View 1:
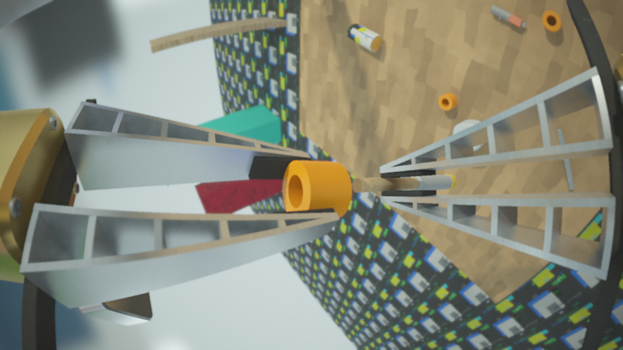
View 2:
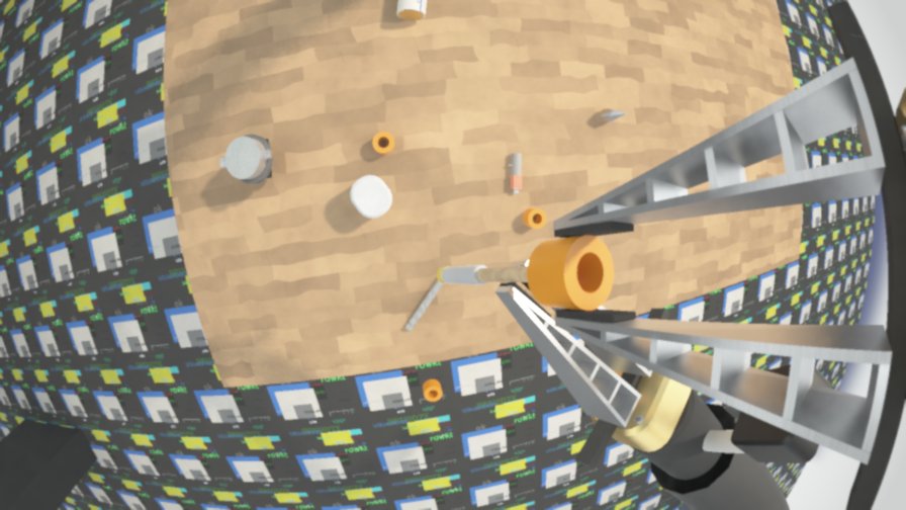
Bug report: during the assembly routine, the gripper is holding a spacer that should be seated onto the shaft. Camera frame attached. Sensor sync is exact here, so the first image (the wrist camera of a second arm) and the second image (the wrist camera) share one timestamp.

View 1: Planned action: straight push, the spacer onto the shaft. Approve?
Yes. It's lined up and straight, so slide it straight on.
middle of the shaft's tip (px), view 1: (356, 185)
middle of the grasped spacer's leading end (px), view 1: (334, 189)
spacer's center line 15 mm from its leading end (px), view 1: (303, 191)
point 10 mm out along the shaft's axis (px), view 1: (338, 186)
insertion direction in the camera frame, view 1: [0.86, 0.00, 0.50]
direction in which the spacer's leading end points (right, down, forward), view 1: [0.86, 0.00, 0.50]
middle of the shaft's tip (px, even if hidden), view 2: (538, 273)
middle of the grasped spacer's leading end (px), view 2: (552, 273)
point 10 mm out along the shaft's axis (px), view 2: (556, 273)
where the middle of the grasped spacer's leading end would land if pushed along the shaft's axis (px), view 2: (533, 273)
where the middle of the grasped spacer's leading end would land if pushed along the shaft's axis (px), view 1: (354, 189)
